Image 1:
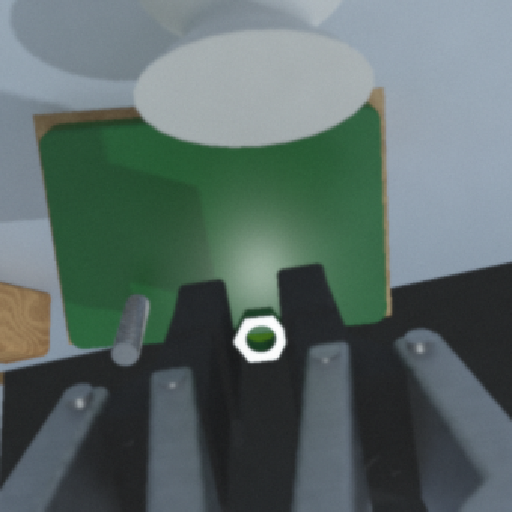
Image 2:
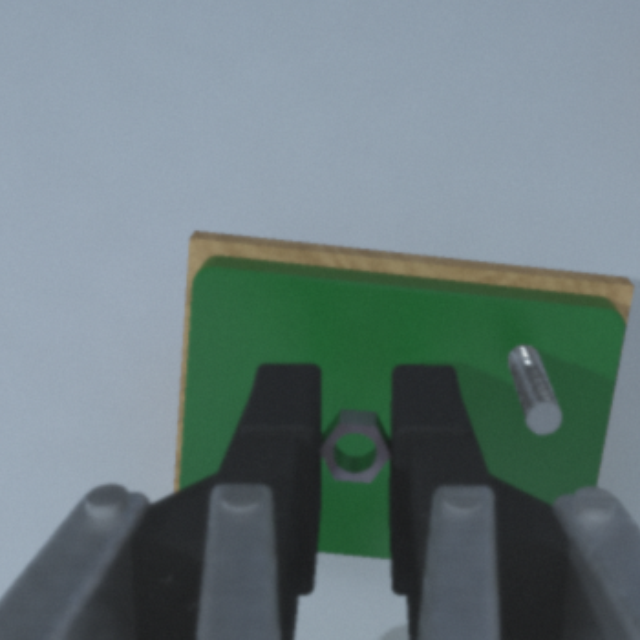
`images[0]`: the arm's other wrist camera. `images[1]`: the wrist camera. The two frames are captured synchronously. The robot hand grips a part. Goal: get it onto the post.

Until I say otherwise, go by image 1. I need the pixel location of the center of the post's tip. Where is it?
[125, 354]

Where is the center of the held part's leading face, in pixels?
[260, 327]

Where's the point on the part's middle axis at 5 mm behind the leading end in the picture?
[261, 339]

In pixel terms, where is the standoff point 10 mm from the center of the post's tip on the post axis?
[118, 379]

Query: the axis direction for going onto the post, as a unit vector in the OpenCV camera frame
[-0.06, -0.26, 0.96]

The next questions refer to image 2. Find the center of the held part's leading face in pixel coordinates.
[356, 437]

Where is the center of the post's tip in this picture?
[544, 418]

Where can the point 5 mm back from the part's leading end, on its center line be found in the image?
[355, 453]

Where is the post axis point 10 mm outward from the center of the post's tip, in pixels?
[554, 450]

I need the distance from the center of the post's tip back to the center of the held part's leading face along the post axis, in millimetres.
2.8 mm

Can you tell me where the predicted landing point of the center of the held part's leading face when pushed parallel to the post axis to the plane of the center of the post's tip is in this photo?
[356, 428]

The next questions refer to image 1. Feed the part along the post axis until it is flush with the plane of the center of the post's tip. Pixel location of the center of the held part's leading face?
[259, 321]

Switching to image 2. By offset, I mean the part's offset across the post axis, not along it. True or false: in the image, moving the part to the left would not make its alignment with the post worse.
False

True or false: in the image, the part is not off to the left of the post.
False

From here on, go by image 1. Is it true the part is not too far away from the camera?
Yes
